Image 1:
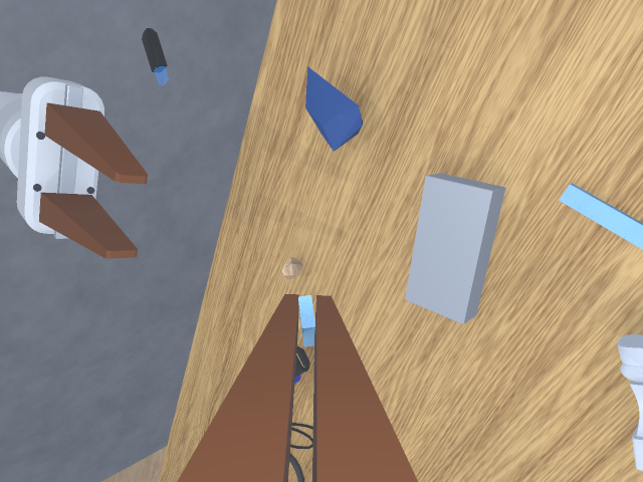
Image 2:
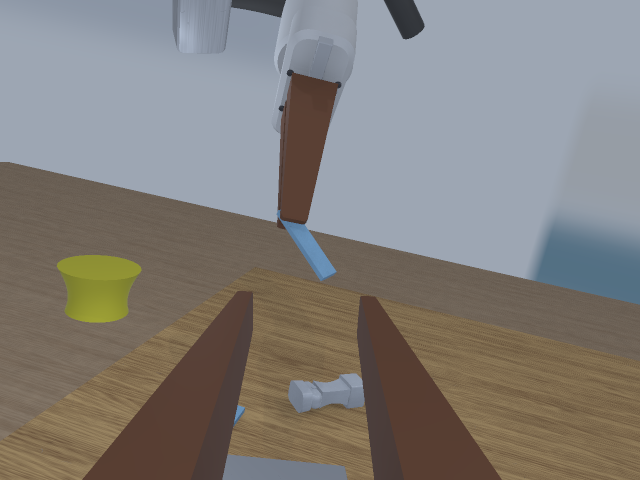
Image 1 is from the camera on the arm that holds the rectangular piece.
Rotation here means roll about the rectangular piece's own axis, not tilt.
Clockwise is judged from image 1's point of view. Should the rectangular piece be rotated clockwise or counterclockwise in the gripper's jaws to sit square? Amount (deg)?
Clockwise, 10°

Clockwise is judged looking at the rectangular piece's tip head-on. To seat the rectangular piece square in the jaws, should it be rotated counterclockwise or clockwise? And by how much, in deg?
Counterclockwise, 10°

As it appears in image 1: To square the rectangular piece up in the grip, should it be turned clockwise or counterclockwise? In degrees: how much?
Clockwise, 10°
